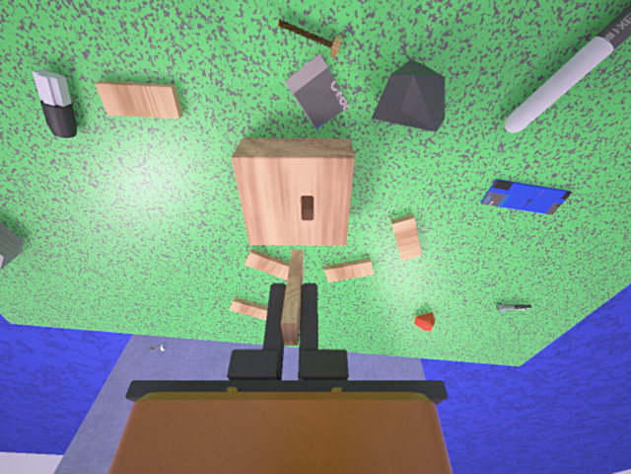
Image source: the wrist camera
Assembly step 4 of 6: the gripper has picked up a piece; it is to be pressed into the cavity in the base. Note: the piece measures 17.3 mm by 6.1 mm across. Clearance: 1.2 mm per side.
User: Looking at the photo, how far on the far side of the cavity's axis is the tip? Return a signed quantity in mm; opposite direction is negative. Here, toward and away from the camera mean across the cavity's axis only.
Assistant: 3.4
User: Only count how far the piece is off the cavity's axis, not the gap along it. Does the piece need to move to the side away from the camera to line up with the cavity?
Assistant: No
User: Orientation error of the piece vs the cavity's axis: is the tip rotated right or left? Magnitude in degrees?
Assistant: right, 1°
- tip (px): (297, 261)
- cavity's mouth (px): (307, 208)
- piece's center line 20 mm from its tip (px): (294, 291)
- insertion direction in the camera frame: [0.01, -0.64, 0.76]
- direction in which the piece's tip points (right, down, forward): [0.03, -0.64, 0.77]
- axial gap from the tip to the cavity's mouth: 44.7 mm
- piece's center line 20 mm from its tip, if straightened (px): (295, 291)
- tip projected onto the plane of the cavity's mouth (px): (302, 212)
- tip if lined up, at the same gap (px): (304, 257)
